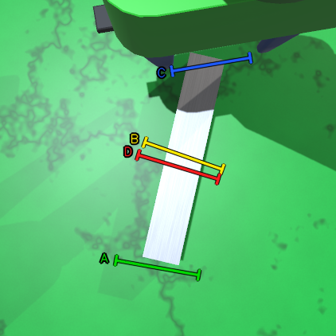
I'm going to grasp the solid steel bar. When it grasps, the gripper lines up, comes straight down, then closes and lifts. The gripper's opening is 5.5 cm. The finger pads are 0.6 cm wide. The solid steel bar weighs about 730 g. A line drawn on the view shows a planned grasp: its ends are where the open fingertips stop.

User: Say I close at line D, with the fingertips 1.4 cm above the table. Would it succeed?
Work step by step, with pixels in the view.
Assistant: Open fingertips: (138, 154) and (218, 179)
Way in: clear.
The fingers overlap it by 1.7 cm from their tips.
Width at the pads: 2.3 cm
Once gripped, the pads press on it head-on.
Weight: about 730 g
Center of mass: (183, 156), 0.7 cm horizontally from the middle of where it's gripped
The pads can hold that.
Answer: Yes.
